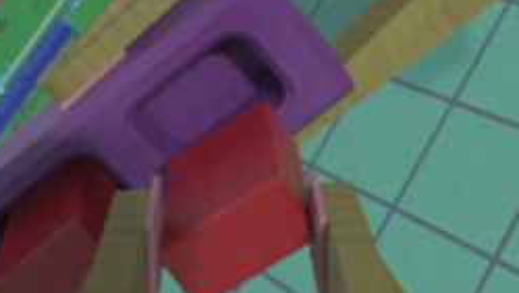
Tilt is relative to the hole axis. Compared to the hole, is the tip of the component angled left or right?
Right.
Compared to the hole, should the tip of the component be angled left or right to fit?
Left.
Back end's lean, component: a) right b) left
b
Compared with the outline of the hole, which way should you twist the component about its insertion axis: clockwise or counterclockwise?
Twist it counterclockwise.
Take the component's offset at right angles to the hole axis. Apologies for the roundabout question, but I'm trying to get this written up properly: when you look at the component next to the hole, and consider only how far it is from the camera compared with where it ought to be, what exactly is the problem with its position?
It's too far from the camera
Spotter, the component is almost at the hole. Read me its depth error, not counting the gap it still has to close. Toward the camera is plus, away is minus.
-3.8 mm
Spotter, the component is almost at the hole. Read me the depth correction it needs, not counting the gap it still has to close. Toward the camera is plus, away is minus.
+3.8 mm
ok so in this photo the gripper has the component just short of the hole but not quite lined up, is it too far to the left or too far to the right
too far to the right
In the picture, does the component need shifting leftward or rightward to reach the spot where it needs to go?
It needs shifting leftward.
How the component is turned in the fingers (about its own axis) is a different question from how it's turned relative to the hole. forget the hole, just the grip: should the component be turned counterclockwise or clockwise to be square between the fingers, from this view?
clockwise
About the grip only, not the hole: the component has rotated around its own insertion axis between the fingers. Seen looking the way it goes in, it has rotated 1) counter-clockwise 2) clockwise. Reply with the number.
1
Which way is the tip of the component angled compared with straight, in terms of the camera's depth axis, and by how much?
Away from the camera, 4°
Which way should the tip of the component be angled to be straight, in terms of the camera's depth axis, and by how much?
Toward the camera, 4°
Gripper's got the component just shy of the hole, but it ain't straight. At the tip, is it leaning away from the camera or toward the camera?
Away
